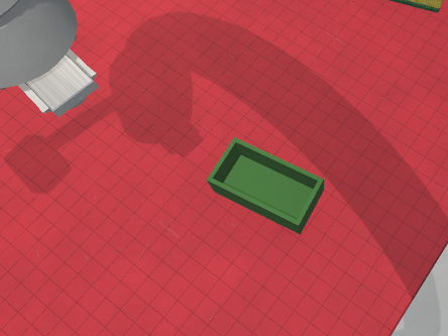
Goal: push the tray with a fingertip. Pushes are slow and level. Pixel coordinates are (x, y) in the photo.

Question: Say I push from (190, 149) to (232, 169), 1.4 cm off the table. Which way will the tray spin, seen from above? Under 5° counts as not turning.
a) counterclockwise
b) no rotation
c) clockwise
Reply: b
